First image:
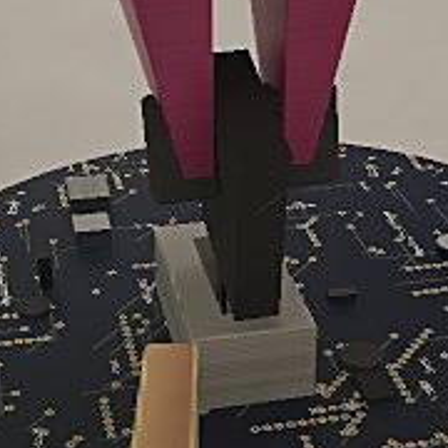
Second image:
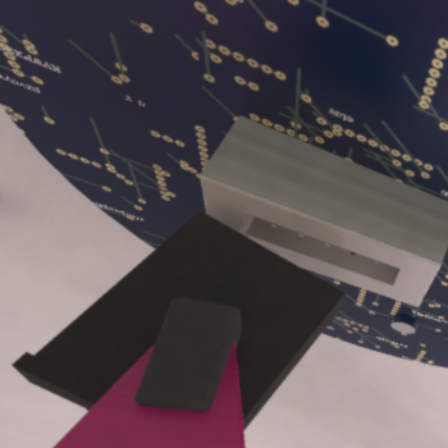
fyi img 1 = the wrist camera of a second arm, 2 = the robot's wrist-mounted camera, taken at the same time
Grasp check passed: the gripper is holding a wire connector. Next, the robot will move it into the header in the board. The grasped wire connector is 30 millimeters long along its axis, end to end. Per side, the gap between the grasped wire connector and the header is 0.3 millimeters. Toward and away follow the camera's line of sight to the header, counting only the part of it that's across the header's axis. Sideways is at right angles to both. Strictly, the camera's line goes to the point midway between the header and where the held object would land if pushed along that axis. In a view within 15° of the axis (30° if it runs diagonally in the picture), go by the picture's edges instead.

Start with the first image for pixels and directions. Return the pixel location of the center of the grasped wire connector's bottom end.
(239, 264)
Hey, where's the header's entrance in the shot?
(228, 271)
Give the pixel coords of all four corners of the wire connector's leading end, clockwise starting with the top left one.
(202, 217), (242, 211), (279, 316), (234, 323)
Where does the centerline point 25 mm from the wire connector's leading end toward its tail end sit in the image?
(242, 131)
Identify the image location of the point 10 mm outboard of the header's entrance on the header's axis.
(228, 215)
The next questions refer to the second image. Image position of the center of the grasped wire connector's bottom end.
(275, 262)
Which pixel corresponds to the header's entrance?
(323, 251)
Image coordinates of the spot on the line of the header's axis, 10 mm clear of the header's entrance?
(299, 302)
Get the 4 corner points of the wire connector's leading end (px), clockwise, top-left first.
(200, 209), (345, 292), (341, 308), (204, 231)
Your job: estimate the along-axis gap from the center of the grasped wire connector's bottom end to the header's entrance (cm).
0.45 cm
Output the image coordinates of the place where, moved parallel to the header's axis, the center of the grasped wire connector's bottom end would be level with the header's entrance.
(286, 239)
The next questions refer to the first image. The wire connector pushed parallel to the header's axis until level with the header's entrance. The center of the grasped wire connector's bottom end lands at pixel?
(239, 289)
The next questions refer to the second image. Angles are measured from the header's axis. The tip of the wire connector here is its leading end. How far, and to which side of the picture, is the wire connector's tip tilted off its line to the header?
13° to the right
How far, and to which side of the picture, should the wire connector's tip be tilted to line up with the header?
13° to the left
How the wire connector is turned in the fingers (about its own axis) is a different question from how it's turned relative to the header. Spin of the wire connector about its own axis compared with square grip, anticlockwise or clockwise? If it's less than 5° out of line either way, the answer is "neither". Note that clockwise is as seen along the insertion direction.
neither
